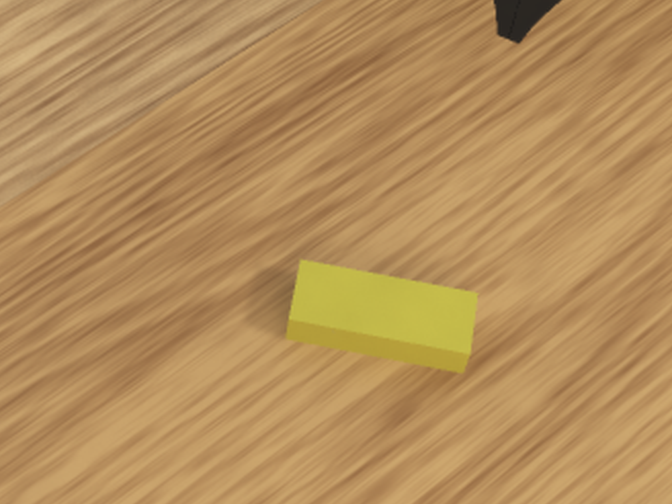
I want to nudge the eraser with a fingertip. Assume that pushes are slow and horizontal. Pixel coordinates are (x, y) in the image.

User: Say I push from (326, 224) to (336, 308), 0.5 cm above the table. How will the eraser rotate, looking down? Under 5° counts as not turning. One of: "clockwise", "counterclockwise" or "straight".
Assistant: counterclockwise

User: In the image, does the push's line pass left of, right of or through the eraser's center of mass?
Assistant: Left of it

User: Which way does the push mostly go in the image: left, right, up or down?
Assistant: down
